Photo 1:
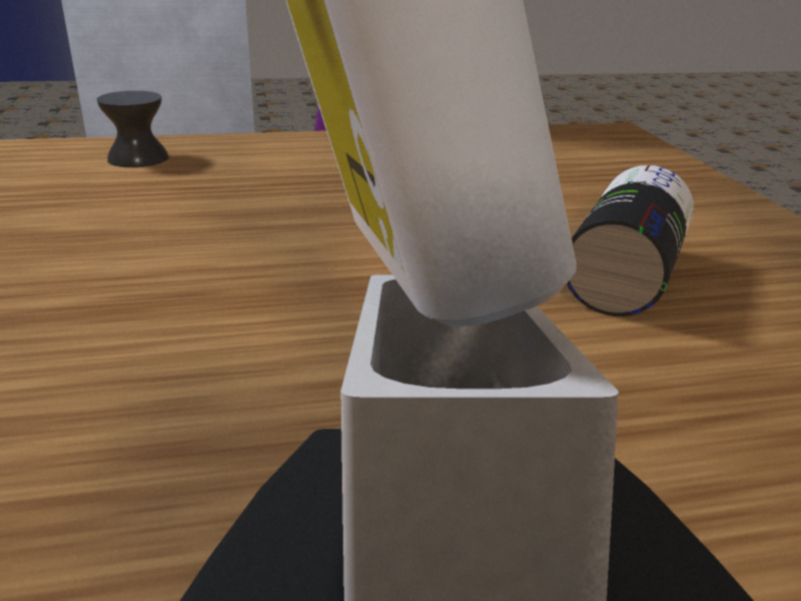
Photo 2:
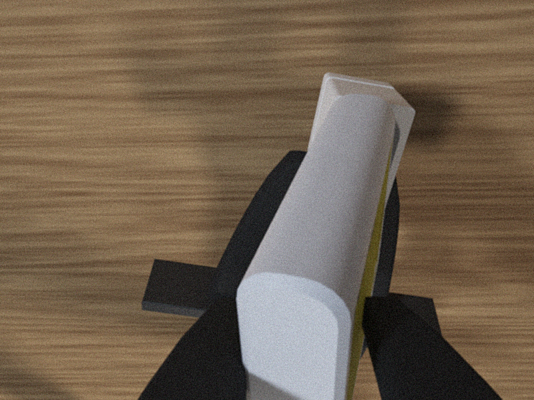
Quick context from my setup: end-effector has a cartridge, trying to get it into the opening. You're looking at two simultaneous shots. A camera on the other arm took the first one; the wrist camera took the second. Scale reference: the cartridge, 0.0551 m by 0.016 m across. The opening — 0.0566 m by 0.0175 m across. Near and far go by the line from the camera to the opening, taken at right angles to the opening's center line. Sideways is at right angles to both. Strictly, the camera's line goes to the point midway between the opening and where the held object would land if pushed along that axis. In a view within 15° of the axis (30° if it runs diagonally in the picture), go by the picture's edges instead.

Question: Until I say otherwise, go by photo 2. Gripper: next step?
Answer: Swing the cartridge's tail end 19° right, pivoting on its leading end. Twist it 11° clockwise, as seen from its tail end. Shift the cartridge 3.2 mm left and 6.9 mm to the far side. Then guide it straight in.

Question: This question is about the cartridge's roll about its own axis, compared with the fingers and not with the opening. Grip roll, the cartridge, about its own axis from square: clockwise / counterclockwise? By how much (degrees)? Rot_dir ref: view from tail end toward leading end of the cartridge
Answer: Counterclockwise, 1°

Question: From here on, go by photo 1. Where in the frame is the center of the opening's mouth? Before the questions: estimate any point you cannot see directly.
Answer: x=452, y=314

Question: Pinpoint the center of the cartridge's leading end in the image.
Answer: x=443, y=246

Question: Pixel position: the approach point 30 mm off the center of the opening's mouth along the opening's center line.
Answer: x=456, y=44

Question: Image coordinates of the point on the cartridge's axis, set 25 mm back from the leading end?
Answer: x=387, y=42

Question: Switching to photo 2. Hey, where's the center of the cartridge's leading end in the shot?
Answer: x=355, y=191

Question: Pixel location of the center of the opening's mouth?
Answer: x=347, y=204

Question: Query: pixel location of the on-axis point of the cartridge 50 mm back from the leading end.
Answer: x=313, y=335

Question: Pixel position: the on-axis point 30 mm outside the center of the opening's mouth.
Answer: x=366, y=264

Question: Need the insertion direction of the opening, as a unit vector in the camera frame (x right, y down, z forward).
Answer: [0.01, -0.45, 0.89]

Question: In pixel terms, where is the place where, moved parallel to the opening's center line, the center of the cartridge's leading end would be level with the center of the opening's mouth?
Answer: x=351, y=180

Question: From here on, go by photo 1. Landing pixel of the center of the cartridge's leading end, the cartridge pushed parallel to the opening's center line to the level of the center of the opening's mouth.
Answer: x=442, y=301

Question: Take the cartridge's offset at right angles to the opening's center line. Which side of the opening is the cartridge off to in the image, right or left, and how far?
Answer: Left, 1.3 mm

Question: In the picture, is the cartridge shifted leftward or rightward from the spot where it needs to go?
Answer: It's shifted leftward.

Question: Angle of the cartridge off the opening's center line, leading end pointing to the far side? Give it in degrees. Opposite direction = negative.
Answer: +12
